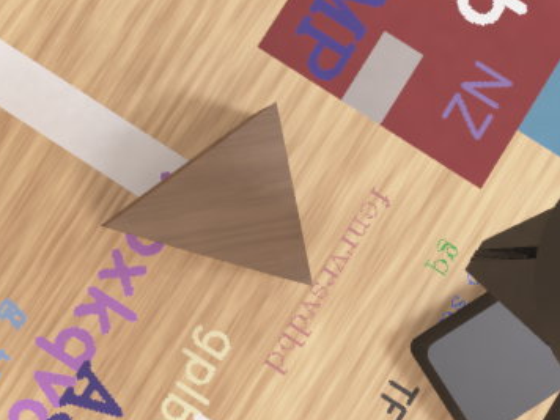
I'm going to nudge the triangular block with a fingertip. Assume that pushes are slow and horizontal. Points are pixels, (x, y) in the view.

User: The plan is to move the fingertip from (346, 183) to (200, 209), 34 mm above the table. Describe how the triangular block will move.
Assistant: It slides along with almost no turn.
